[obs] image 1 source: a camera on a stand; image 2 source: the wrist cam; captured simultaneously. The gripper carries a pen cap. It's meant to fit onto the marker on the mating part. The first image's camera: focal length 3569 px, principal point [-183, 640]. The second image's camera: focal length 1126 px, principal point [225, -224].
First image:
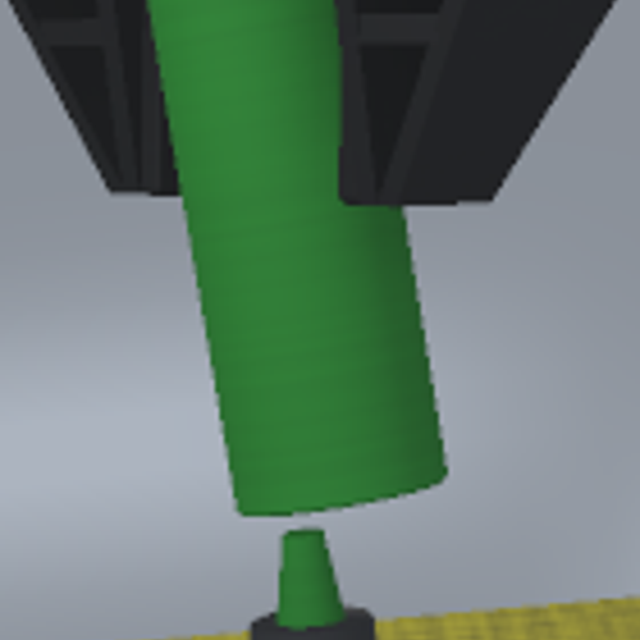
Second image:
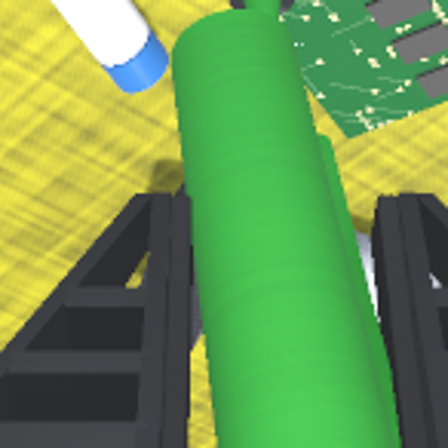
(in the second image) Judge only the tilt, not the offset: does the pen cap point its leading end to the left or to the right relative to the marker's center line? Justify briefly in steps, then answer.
Leading end at [232, 52]
30 mm back along its center line: [283, 329]
If it were straight, that would be at [245, 334]
The difference has a component of 38.3 px to the right
At about 12.44 px/mm, that's 38.3 / 12.44 = 3.1 mm
Its rear end leans asin(3.1 / 30) = 6° that way, so its leading end points to the left
Final answer: left
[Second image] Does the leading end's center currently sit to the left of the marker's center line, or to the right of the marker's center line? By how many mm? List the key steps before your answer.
Leading end at [232, 52], marker at [265, 31]
Gap along the axis ≈ 2.4 mm
Pushed straight on, it lands at [231, 35]
Its miss has a component of 33.6 px to the left
Scale that way ≈ 9.59 px/mm
Offset = 33.6 / 9.59 = 3.5 mm
Final answer: 3.5 mm left
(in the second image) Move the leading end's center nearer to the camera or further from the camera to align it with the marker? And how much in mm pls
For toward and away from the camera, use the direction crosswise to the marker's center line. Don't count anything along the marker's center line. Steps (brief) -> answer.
The second image: leading end at [232, 52], marker at [265, 31]
The first image: leading end at [342, 497], marker at [302, 532]
Let g be the gap along the axis, d the offset away from the second image's camera, and s the offset to the right in the second image
s ≈ -3.5 mm
In the second image it looks 1.8 mm out along the axis: 0.72 g + 0.69 d + 0.01 s = 1.8
In the first image it looks 1.9 mm out along the axis: 0.98 g + 0.13 d + 0.13 s = 1.9
Solving: g = 2.4 mm, d = 0.2 mm
Final answer: 0.2 mm nearer
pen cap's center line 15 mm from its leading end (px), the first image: [300, 252]
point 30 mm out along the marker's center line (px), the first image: [256, 41]
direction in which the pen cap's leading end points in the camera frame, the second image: [-0.13, -0.54, 0.83]
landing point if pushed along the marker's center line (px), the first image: [345, 535]
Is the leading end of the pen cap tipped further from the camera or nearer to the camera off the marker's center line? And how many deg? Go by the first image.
4 degrees nearer
